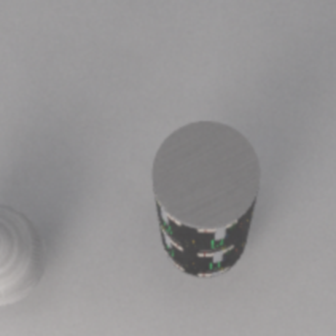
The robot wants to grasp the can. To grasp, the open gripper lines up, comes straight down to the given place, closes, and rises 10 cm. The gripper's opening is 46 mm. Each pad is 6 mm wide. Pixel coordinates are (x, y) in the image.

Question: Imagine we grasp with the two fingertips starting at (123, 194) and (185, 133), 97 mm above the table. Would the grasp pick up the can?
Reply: No
